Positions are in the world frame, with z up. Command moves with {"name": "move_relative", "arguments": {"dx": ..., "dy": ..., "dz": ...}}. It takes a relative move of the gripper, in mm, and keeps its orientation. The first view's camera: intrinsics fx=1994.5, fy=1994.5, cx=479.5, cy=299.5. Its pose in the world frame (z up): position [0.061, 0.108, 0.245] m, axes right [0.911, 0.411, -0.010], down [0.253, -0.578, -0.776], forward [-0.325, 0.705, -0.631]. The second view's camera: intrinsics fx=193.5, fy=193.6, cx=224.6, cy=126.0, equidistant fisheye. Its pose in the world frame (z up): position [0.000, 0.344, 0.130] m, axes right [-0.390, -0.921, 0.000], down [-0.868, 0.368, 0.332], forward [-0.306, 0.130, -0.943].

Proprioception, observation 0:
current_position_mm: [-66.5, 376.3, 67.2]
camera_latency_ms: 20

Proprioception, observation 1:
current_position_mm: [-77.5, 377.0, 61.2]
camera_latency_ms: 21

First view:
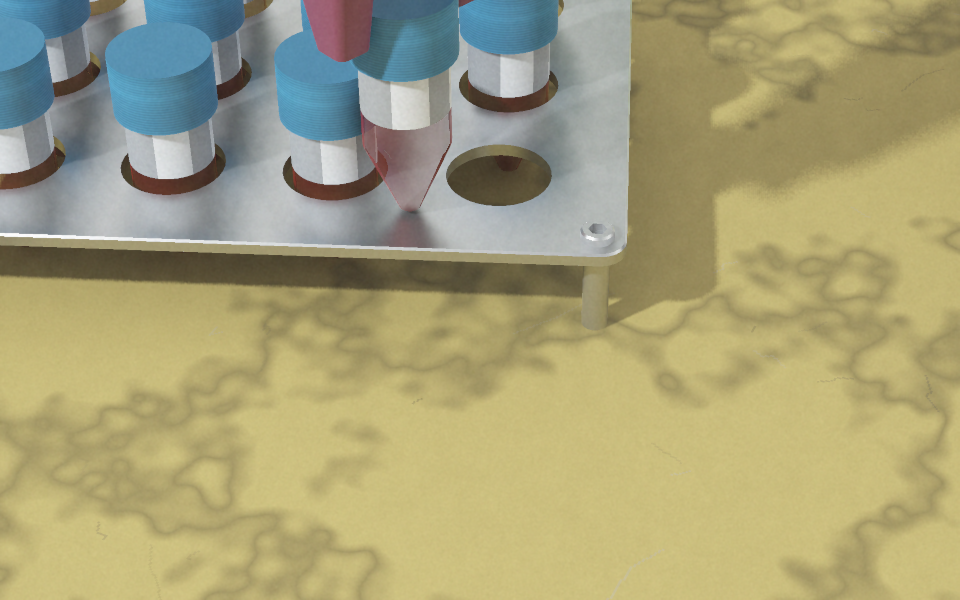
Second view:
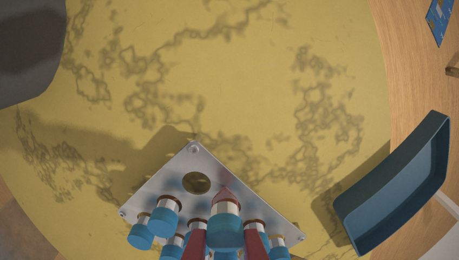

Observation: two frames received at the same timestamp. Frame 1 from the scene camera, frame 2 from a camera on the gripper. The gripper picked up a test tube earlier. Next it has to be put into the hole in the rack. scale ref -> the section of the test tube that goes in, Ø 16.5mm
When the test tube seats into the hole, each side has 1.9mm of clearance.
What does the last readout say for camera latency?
21 ms
